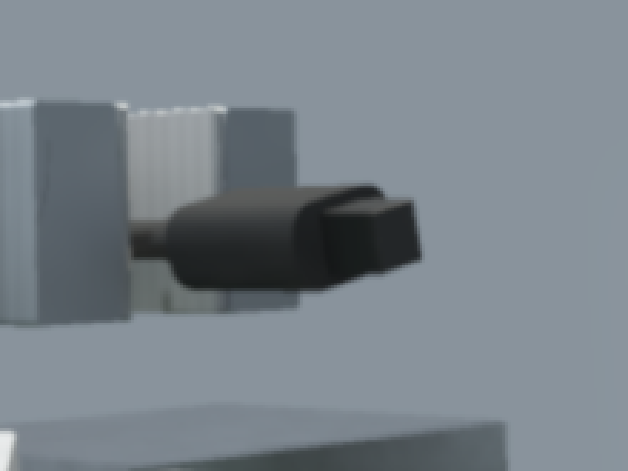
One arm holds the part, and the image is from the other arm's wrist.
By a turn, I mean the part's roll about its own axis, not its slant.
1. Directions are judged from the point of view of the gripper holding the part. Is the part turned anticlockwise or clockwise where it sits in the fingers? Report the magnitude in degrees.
Clockwise, 12°
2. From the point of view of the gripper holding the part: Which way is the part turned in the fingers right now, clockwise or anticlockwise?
Clockwise
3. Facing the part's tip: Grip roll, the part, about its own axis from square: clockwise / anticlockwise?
Anticlockwise
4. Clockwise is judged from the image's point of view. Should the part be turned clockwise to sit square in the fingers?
Yes
